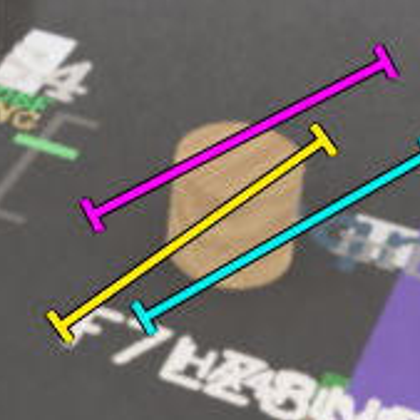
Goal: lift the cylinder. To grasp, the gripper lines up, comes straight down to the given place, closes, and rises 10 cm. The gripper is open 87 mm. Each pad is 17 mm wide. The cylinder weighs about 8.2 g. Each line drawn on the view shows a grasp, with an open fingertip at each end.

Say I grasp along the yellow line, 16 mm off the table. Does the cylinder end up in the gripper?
Yes.
